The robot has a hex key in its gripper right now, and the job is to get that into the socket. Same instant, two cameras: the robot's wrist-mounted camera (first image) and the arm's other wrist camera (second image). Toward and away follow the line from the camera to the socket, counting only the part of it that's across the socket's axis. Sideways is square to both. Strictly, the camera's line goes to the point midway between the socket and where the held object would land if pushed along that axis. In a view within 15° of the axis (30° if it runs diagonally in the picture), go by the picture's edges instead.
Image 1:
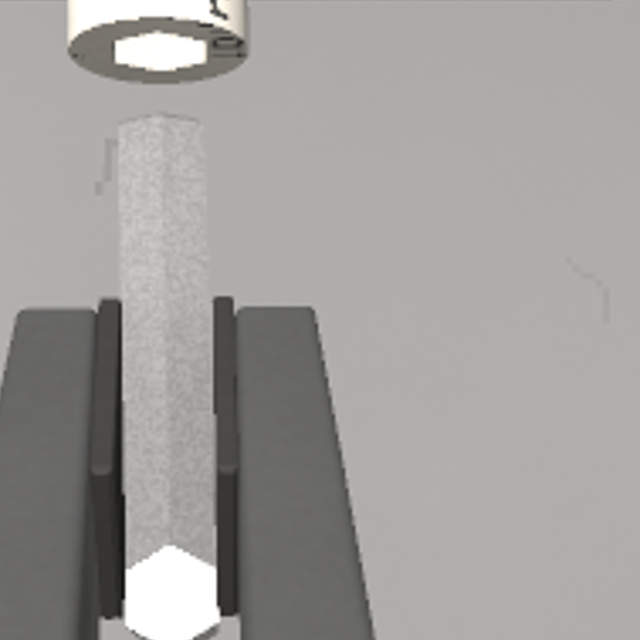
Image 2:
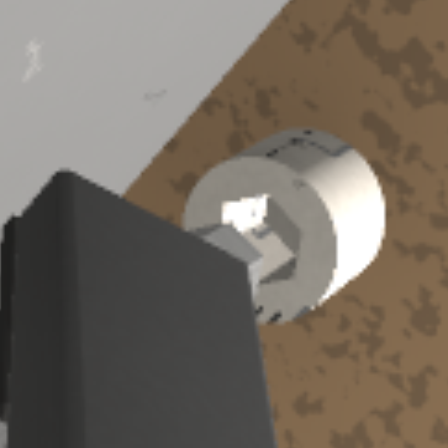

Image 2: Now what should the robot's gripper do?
It's lined up and straight, so slide it straight in.
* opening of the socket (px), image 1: (159, 52)
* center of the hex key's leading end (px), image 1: (161, 126)
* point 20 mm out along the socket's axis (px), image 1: (163, 334)
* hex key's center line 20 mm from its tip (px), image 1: (168, 413)
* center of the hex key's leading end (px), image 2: (225, 263)
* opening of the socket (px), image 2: (258, 241)
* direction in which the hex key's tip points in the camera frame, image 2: [0.42, -0.31, 0.85]
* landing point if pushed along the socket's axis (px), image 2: (258, 241)
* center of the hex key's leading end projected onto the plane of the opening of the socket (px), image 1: (160, 52)
